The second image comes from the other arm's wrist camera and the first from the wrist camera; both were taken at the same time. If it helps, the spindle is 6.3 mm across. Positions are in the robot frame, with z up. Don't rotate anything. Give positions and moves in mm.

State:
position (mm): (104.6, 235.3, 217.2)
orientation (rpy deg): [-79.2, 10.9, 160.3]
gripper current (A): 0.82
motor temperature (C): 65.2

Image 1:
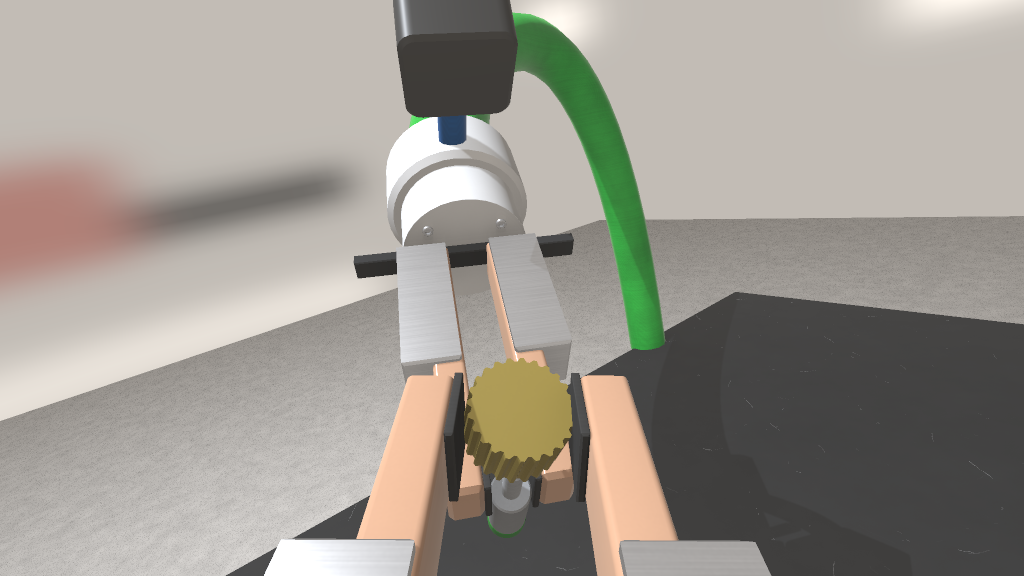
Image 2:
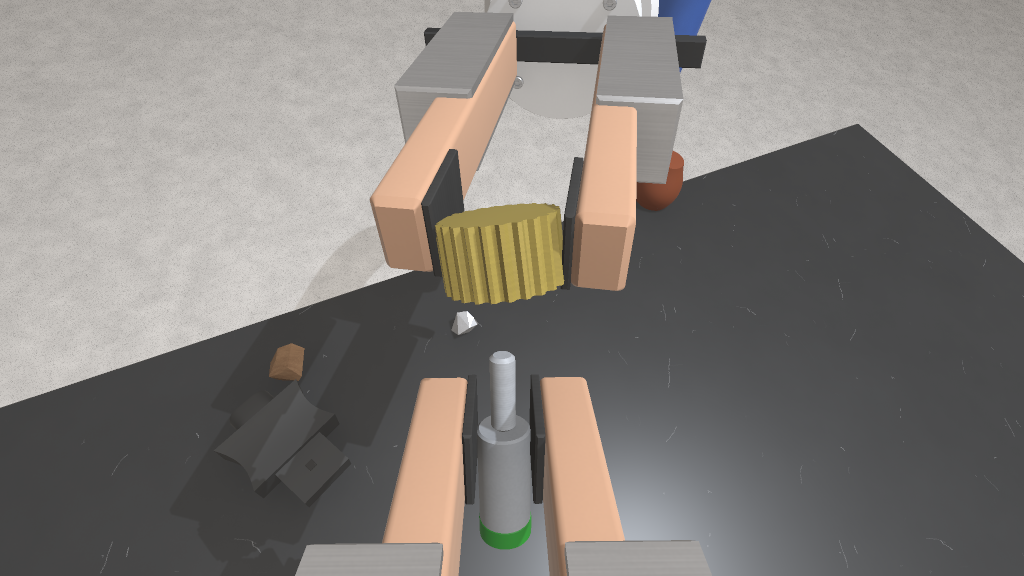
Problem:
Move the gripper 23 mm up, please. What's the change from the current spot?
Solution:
(0.0, 0.0, 23.0)
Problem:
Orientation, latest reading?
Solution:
[-79.2, 10.9, 160.3]
